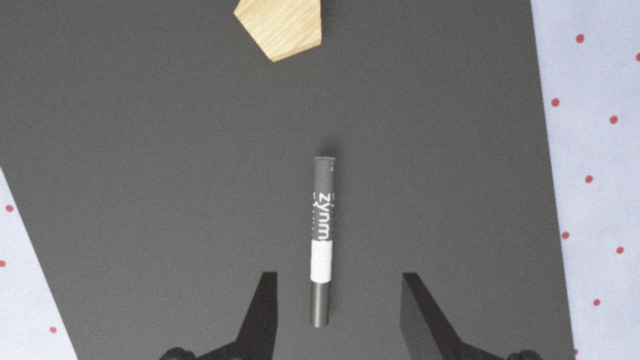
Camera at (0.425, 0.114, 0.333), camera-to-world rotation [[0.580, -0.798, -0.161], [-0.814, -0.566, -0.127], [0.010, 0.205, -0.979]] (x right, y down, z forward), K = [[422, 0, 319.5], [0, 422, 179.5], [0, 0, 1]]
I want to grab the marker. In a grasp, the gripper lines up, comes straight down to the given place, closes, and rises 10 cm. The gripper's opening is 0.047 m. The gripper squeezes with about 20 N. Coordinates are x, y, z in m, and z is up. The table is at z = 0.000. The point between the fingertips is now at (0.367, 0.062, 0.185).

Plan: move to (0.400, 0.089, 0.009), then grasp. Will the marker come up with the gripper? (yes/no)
no

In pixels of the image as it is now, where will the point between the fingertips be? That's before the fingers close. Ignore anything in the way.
(323, 138)

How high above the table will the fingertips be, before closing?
0.009 m
